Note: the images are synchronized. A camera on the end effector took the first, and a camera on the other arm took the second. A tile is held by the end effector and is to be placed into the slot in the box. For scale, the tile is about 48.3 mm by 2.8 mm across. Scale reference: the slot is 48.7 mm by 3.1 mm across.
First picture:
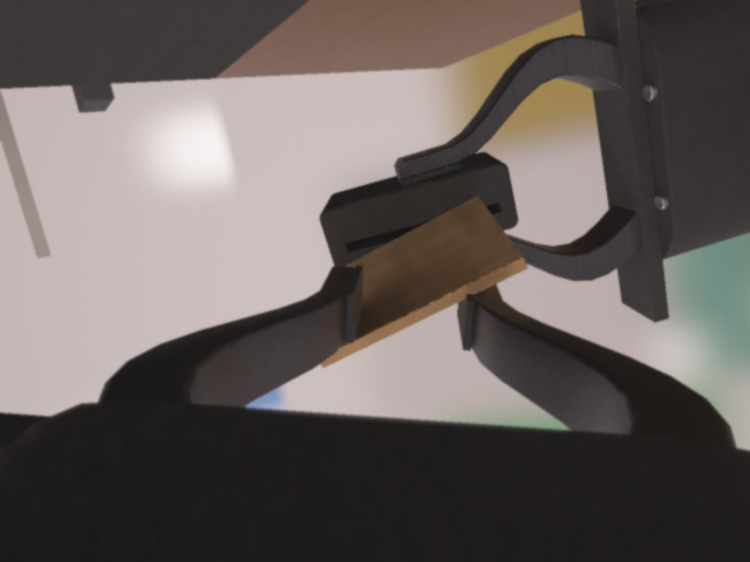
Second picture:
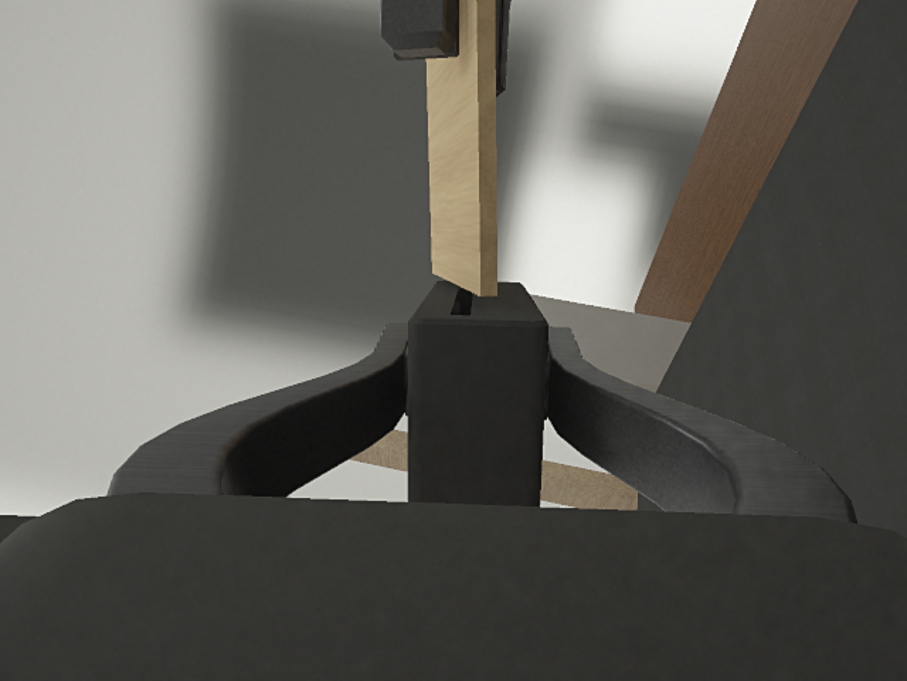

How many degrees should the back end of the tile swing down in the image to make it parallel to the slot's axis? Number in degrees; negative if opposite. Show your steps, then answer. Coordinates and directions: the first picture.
Leading end at (407, 237)
50 mm back along its center line: (417, 306)
If it were straight, that would be at (414, 298)
The difference has a component of 8.4 px down in the image
At about 4.3 px/mm, that's 8.4 / 4.3 = 2.0 mm
Its back end leans asin(2.0 / 50) = 2° that way, so its leading end points up in the image
Answer: -2

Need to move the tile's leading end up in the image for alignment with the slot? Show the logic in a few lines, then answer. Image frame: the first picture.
Leading end at (407, 237), slot at (422, 227)
Gap along the axis ≈ 1.9 mm
Pushed straight in, it lands at (407, 236)
Its miss has a component of 8.3 px down in the image
Scale that way ≈ 3.16 px/mm
Offset = 8.3 / 3.16 = 2.6 mm
Answer: yes

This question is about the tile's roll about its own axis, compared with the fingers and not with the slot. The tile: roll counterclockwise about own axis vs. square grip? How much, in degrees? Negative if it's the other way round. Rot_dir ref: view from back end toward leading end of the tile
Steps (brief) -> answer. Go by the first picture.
Across its leading end, its midline runs from (339, 273) to (479, 199)
Square in the fingers, that would run from (328, 235) to (486, 239)
So it's rolled about 31° counterclockwise
Answer: 31

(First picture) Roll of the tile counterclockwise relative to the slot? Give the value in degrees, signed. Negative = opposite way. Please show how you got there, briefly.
Across its leading end, its midline runs from (339, 273) to (479, 199)
Matched to the slot, that would run from (331, 257) to (485, 217)
So it's rolled about 14° counterclockwise
Answer: 14

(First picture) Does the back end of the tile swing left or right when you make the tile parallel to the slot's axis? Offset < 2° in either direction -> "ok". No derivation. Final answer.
ok

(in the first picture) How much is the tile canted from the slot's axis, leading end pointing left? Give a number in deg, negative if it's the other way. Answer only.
1
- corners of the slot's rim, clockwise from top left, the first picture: (345, 243), (499, 202), (501, 211), (347, 252)
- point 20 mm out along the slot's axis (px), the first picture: (426, 245)
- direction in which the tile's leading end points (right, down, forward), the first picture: [0.02, -0.37, 0.93]
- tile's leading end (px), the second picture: (458, 282)
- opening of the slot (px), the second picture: (464, 295)
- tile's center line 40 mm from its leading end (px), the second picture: (454, 66)
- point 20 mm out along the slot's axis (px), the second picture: (466, 187)
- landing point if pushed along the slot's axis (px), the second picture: (458, 292)
